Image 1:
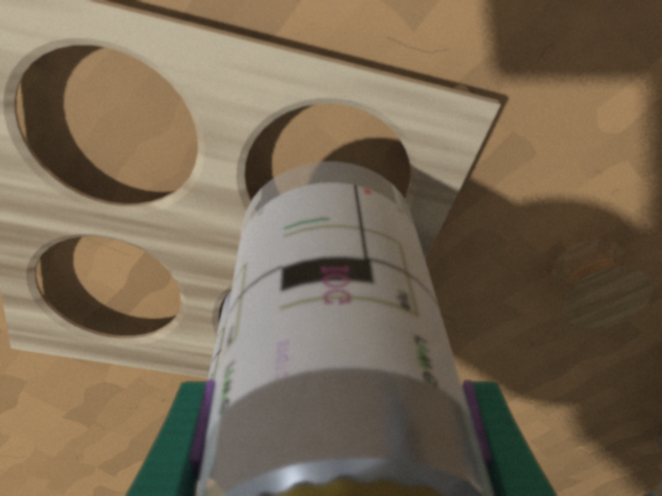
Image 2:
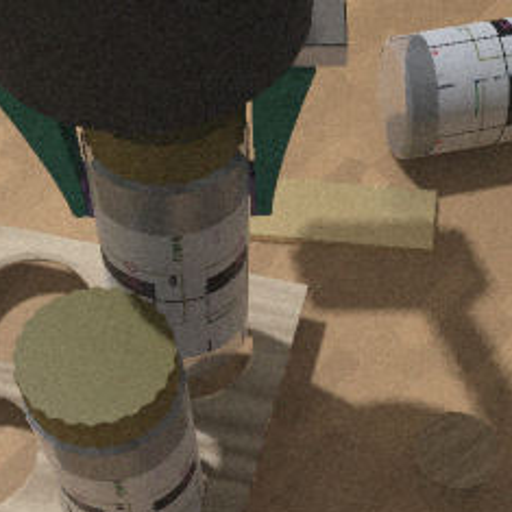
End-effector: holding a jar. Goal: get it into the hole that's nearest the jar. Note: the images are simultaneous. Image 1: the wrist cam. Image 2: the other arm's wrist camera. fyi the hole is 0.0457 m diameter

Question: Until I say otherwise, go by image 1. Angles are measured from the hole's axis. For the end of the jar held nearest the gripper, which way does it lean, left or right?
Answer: right
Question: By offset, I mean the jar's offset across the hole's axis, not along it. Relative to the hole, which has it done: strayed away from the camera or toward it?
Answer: away
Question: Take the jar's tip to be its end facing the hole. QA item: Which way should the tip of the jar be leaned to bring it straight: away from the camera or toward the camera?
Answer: The tip should be leaned 3° toward the camera.
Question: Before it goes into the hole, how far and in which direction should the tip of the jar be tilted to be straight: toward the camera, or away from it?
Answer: 3° toward the camera
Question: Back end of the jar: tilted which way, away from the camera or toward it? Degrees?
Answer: Toward the camera, 3°
